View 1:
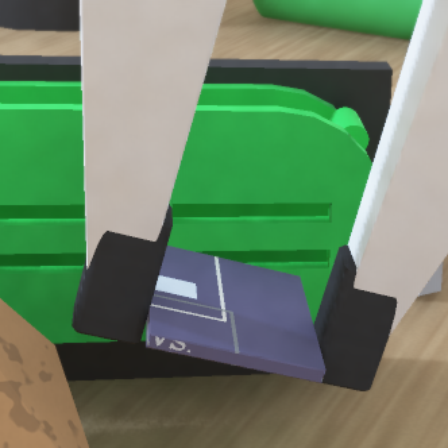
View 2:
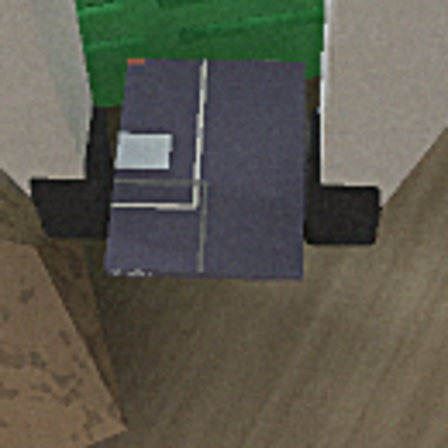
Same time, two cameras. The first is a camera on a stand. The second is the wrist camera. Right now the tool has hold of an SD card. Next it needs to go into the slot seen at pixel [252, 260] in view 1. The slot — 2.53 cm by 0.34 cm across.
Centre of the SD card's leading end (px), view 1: (224, 264)
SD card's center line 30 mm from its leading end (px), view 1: (237, 352)
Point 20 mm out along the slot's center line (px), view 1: (263, 312)
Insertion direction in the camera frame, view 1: [-0.20, -0.44, 0.88]
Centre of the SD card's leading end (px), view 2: (216, 63)
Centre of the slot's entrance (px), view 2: (259, 24)
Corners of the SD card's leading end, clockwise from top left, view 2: (128, 57), (305, 60), (304, 70), (129, 66)
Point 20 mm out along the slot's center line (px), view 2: (255, 142)
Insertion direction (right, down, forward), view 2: [0.03, -0.84, 0.55]
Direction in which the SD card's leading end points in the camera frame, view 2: [0.03, -0.84, 0.55]
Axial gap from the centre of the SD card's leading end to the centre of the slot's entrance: 8.3 mm
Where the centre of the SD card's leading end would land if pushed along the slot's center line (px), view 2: (219, 17)
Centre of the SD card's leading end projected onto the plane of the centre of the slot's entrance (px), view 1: (221, 244)
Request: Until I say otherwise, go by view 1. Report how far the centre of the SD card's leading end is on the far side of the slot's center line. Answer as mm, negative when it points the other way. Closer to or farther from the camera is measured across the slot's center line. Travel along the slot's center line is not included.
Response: -3.6
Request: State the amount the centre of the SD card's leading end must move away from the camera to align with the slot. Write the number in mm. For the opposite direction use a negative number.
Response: 3.6
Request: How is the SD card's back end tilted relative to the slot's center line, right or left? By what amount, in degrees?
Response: 0.0°
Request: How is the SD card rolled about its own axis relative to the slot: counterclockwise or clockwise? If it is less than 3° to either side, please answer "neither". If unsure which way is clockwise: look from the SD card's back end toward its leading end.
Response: Clockwise
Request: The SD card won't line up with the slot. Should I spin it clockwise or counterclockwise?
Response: Spin it 15.2° counterclockwise.
